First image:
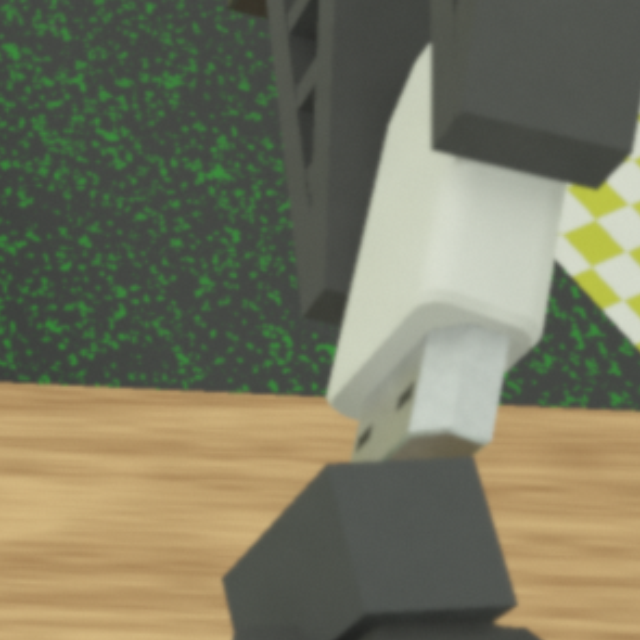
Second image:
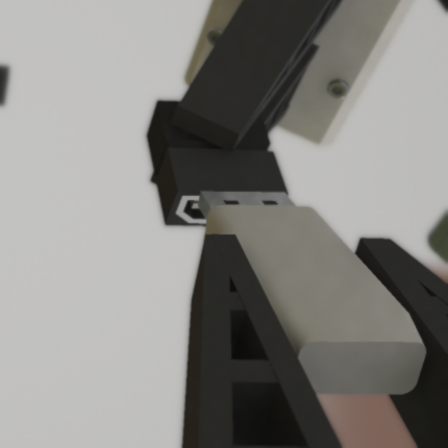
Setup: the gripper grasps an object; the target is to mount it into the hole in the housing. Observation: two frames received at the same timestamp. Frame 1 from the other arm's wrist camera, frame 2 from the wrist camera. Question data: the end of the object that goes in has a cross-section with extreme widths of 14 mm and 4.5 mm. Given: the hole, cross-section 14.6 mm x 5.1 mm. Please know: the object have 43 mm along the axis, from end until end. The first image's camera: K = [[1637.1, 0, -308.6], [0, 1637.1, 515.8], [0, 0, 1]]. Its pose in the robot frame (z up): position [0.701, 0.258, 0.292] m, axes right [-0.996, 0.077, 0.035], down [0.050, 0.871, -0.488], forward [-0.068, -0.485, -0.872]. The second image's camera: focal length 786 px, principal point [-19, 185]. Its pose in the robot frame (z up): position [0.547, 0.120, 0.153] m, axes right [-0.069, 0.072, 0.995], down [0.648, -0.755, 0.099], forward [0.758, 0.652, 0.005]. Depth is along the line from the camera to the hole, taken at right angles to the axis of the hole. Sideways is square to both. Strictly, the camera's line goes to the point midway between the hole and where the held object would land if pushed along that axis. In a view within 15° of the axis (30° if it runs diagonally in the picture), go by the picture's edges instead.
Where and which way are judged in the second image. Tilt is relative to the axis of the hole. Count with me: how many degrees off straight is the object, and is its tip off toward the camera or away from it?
23.0 degrees, away from the camera.

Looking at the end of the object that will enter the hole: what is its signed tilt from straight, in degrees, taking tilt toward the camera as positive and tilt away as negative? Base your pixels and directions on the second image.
-23.0°

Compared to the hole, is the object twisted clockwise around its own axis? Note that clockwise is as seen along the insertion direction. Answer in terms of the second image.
No

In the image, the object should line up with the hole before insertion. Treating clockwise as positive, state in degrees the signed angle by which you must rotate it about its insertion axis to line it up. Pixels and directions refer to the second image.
+1.9°

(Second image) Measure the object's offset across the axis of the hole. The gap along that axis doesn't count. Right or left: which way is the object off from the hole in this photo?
It's off to the right.

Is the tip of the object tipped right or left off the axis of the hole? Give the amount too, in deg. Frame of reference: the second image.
9.6° left

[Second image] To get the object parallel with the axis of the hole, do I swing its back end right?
No

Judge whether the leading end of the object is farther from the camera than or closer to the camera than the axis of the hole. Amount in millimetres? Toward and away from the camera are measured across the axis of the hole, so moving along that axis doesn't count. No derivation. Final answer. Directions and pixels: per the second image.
4.7 mm closer

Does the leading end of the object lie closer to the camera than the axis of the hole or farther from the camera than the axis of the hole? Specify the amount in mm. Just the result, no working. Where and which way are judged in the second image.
4.7 mm closer
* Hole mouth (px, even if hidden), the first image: [338, 521]
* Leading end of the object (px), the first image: [405, 479]
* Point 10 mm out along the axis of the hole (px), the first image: [304, 392]
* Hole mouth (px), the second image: [225, 210]
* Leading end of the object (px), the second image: [240, 203]
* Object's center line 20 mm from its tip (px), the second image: [284, 265]
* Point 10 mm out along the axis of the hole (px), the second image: [238, 257]
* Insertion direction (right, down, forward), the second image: [-0.01, -0.76, 0.65]
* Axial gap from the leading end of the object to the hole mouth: 2.8 mm
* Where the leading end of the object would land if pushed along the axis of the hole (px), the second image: [236, 190]
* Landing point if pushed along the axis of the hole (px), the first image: [415, 516]

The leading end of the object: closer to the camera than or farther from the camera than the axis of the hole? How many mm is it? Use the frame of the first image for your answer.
2.4 mm farther
